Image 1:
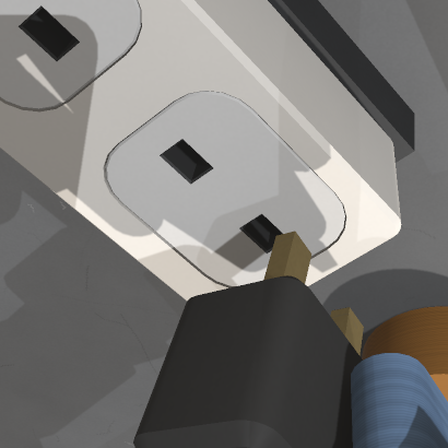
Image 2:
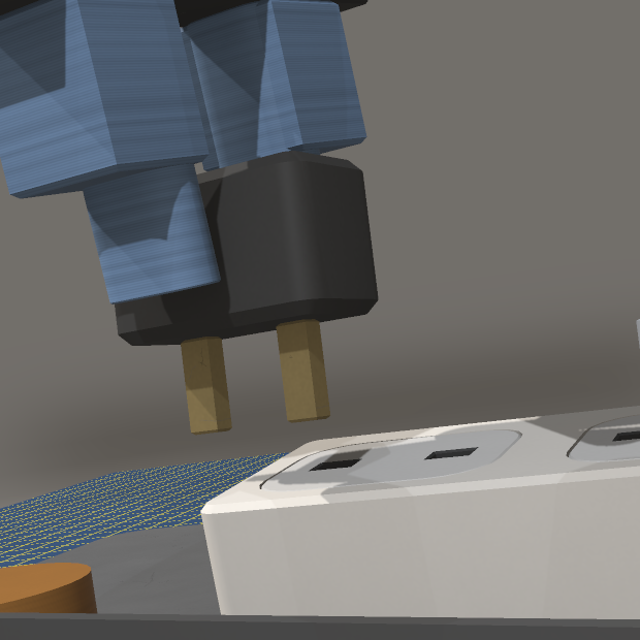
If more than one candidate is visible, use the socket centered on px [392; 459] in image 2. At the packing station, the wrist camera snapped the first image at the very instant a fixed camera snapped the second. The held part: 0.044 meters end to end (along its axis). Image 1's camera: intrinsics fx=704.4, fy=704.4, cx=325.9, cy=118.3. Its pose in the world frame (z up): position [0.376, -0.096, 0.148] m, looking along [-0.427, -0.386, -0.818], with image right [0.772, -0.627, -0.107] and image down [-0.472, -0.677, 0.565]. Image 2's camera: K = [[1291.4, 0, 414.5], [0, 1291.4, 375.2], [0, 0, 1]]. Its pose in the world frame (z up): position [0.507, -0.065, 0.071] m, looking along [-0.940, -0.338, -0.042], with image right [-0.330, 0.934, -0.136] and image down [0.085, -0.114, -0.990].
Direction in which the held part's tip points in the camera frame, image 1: [0.15, -0.60, 0.78]
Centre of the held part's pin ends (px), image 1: (322, 281)
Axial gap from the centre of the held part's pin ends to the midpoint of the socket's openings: 10 mm
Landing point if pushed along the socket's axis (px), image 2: (269, 480)
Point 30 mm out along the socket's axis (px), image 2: (362, 291)
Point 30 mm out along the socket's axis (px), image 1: (198, 316)
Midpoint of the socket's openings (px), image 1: (226, 199)
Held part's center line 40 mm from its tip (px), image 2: (232, 202)
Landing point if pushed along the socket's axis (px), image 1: (323, 247)
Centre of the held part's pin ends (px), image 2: (259, 427)
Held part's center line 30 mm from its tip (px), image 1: (291, 432)

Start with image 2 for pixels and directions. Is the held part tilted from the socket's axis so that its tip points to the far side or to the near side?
Near side

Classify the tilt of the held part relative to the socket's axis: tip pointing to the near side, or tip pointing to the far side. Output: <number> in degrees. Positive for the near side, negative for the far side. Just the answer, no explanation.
9

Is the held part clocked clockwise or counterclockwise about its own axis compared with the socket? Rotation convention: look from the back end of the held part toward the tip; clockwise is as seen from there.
Clockwise

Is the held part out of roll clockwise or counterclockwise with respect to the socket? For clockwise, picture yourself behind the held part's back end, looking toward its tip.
Clockwise
